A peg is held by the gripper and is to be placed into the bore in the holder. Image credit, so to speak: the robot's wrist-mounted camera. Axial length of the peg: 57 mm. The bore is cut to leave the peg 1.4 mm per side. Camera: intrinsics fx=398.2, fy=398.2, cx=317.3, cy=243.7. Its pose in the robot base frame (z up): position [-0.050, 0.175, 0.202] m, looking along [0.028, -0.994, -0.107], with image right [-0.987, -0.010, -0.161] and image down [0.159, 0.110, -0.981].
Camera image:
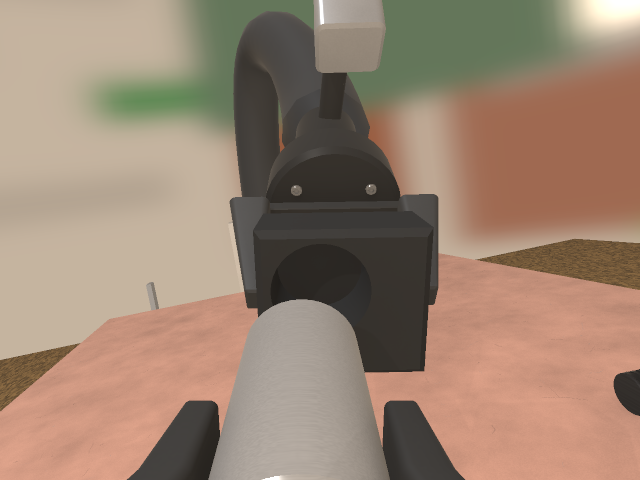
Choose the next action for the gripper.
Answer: Shift the peg 6 mm right and 6 mm to the near side. Then push it straight in.

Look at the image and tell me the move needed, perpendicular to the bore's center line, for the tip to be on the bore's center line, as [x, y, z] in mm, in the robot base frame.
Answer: [-6.8, 0.8, 5.2]

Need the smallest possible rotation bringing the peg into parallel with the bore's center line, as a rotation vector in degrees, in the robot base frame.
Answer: [2, 0, -1]

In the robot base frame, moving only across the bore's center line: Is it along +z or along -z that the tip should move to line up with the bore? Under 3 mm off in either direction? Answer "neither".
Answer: +z

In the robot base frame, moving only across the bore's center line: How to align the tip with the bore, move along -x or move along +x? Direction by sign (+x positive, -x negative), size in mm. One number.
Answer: -7

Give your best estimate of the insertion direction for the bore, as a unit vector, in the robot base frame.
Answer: [0.00, -0.99, 0.16]

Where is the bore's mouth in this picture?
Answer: (321, 292)

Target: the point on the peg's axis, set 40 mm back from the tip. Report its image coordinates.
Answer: (299, 468)

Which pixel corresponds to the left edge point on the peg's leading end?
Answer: (253, 347)

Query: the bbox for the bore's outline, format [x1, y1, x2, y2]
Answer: [270, 244, 371, 337]

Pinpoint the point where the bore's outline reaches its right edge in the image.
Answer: (371, 292)

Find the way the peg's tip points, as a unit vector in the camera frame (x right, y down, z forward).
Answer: [-0.03, -0.29, 0.96]

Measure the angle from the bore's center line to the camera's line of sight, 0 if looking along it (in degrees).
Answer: 22 deg

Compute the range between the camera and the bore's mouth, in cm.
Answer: 13.1 cm

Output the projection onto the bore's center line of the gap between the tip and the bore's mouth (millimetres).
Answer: 23 mm

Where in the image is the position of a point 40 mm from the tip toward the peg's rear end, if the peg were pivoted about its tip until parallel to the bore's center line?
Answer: (296, 462)

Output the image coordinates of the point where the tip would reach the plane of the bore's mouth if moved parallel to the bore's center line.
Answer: (303, 310)
